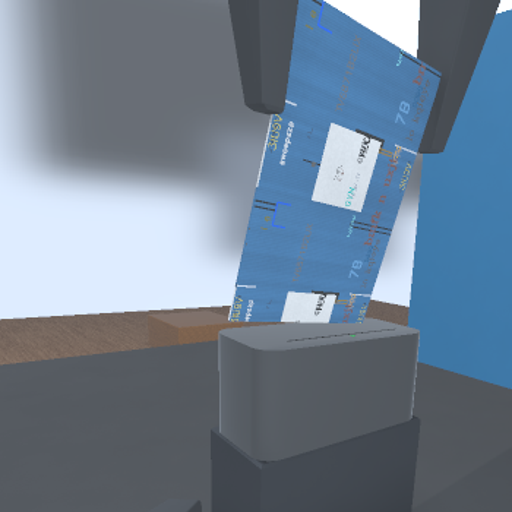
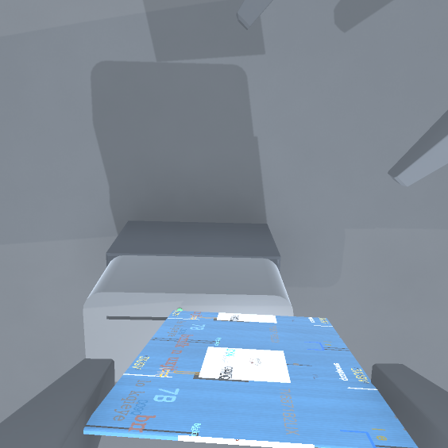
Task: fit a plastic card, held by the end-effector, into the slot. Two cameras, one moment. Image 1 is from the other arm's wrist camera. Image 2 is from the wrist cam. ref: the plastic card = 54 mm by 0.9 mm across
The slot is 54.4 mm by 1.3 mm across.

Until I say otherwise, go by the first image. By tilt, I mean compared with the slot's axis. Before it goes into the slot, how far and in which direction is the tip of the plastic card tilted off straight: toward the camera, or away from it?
8° away from the camera
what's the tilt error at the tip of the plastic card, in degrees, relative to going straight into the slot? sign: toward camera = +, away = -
-8°
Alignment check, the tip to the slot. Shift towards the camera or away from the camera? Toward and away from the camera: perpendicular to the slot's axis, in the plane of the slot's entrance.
away
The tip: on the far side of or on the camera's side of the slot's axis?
camera's side
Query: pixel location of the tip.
[302, 322]
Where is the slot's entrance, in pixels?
[346, 334]
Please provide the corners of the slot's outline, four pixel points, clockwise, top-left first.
[288, 340], [393, 328], [395, 329], [290, 341]
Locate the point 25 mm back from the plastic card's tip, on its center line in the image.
[322, 250]
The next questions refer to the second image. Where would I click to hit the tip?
[249, 315]
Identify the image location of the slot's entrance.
[179, 319]
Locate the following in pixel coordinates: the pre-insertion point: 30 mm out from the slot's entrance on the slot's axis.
[172, 366]
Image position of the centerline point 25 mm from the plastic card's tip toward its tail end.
[248, 335]
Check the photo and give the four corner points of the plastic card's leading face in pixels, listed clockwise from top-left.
[177, 310], [322, 317], [322, 320], [177, 312]
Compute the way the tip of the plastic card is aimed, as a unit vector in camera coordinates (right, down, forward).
[0.07, -0.02, 1.00]
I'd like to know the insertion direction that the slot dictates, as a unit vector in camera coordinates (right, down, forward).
[-0.01, -0.27, 0.96]
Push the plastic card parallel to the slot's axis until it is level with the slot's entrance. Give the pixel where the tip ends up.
[247, 305]
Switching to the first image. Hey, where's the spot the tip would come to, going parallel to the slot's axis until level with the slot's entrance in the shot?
[302, 344]
